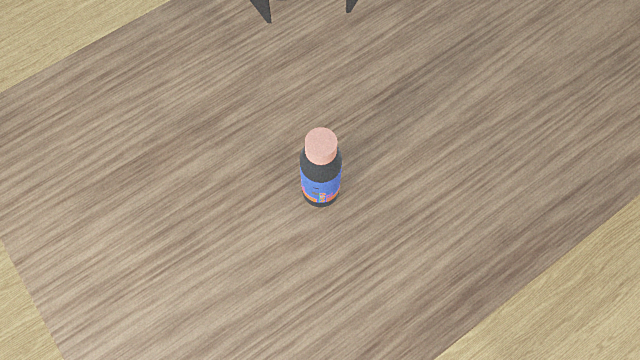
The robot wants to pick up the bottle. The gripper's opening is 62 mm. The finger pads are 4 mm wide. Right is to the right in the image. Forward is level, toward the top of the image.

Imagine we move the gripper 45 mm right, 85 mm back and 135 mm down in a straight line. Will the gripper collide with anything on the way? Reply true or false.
true
